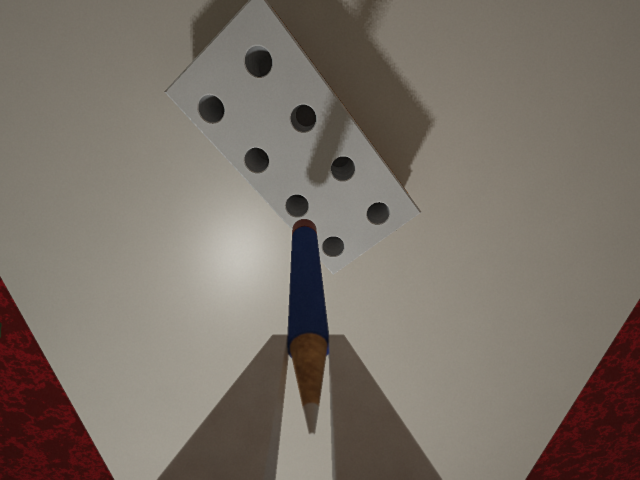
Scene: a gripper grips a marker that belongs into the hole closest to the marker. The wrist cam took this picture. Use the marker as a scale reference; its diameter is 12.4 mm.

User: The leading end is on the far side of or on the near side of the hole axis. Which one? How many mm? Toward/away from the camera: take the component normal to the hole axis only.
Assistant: 3.5 mm to the far side
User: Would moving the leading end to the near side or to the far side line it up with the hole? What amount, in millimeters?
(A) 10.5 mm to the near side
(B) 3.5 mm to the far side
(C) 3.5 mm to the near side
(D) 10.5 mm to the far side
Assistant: C
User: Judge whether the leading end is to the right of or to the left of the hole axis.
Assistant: right
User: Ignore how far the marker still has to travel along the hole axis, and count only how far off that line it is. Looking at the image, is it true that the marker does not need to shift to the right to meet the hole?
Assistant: Yes
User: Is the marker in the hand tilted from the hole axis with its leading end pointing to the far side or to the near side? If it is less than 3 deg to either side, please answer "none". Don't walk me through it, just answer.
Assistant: none
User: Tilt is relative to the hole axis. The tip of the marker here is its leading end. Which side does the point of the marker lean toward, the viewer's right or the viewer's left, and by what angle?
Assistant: The viewer's left, 4°
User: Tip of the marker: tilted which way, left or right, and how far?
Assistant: 4° to the left
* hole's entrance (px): (297, 205)
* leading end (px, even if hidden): (304, 229)
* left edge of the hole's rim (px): (285, 203)
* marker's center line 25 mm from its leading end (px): (305, 252)
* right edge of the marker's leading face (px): (314, 230)
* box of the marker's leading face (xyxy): [294, 219, 314, 238]
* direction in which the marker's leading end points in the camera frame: [-0.06, -0.44, 0.90]
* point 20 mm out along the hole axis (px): (294, 217)
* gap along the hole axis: 25.5 mm
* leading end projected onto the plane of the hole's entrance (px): (306, 213)
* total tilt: 4 deg
